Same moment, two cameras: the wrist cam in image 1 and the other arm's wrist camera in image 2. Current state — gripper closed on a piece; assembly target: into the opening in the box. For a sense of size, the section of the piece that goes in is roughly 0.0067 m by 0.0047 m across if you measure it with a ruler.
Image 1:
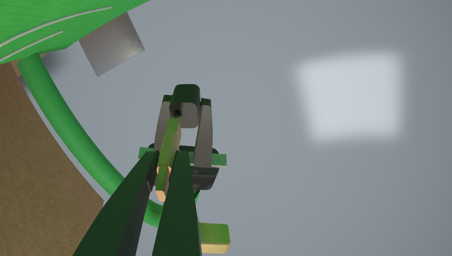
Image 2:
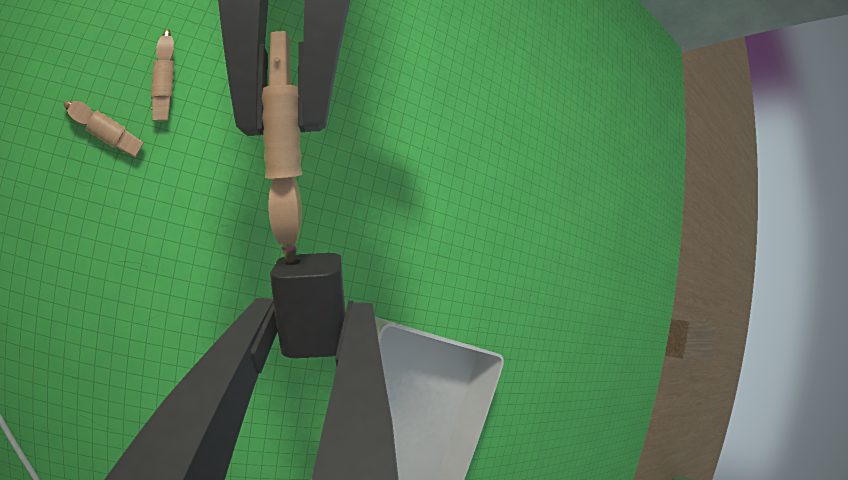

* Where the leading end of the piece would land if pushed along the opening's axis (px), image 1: [177, 115]
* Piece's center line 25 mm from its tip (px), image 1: [172, 138]
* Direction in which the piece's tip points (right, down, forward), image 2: [0.02, 0.97, 0.23]
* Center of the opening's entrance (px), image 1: [177, 113]
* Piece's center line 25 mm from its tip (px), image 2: [284, 185]
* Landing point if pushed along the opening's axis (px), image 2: [290, 264]
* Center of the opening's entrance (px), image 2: [293, 262]

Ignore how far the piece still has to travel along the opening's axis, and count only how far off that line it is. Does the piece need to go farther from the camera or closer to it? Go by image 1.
Closer to the camera, by 2.5 mm.
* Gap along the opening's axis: 1.1 mm
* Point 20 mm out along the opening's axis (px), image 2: [288, 203]
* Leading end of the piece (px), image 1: [177, 116]
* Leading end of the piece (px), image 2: [290, 261]
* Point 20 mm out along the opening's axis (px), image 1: [173, 130]

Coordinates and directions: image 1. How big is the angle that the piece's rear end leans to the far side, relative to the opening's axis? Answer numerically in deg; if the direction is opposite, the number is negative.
-0.2

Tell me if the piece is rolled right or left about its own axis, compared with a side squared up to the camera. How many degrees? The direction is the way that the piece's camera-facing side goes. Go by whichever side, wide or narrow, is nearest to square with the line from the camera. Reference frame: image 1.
Can't tell exactly from this view: probably between 43.0° left and 7.0° left. A closer look or another angle would help.
